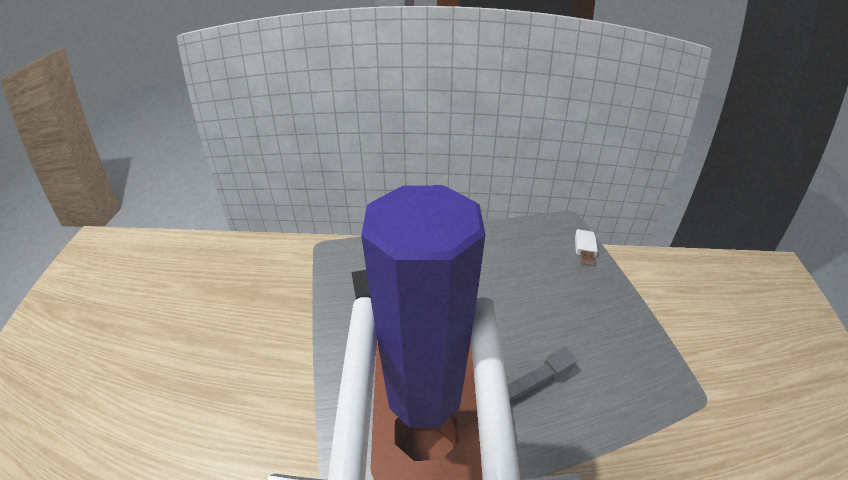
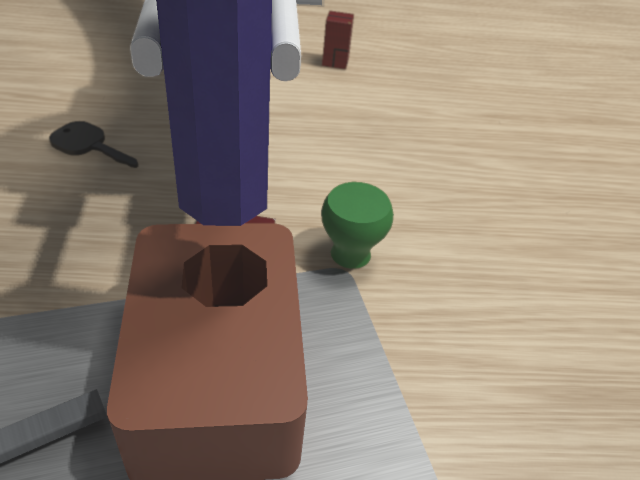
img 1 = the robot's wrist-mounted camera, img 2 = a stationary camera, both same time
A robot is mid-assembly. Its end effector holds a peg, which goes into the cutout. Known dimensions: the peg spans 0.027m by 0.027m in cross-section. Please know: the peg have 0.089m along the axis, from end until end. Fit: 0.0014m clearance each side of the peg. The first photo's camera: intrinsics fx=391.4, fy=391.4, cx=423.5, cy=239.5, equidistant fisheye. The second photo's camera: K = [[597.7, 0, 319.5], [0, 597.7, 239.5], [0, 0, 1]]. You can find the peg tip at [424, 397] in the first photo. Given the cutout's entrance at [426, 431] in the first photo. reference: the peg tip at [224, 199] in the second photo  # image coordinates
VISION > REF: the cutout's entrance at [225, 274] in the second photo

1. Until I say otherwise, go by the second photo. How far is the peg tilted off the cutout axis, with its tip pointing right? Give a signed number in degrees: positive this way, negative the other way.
-0.2
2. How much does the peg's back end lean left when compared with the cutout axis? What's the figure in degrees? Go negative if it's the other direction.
-0.2
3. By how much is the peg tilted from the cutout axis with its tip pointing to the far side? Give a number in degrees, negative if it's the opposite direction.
-1.0
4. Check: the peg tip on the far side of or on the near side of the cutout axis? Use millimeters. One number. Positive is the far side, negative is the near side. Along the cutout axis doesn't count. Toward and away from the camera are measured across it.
-0.3
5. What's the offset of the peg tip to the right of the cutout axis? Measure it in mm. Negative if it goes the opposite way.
+0.9
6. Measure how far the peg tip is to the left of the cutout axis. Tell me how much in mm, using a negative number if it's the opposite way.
-0.9
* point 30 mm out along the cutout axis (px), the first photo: [426, 403]
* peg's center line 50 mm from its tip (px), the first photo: [424, 322]
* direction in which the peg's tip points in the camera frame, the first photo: [0.00, 0.76, 0.65]
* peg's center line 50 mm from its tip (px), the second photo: [218, 50]
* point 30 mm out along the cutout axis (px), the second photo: [222, 211]
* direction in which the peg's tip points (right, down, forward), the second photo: [-0.08, 0.73, 0.68]
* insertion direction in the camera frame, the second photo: [-0.08, 0.71, 0.70]
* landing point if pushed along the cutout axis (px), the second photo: [227, 274]
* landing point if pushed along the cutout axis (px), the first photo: [424, 431]
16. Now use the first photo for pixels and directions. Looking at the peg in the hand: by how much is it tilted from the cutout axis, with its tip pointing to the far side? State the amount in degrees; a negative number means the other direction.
+1.0
